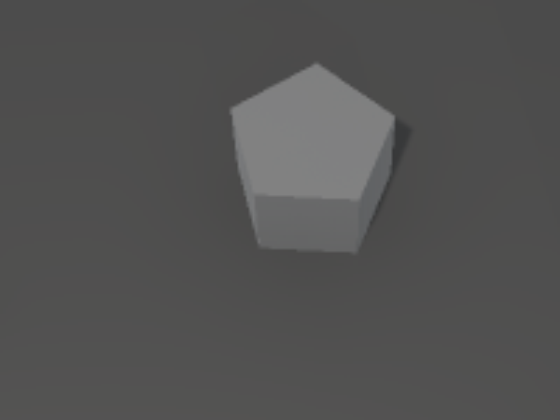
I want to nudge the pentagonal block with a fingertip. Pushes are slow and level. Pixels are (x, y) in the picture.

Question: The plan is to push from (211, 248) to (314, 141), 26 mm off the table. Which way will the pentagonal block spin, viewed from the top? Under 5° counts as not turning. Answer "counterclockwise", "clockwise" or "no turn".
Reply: no turn
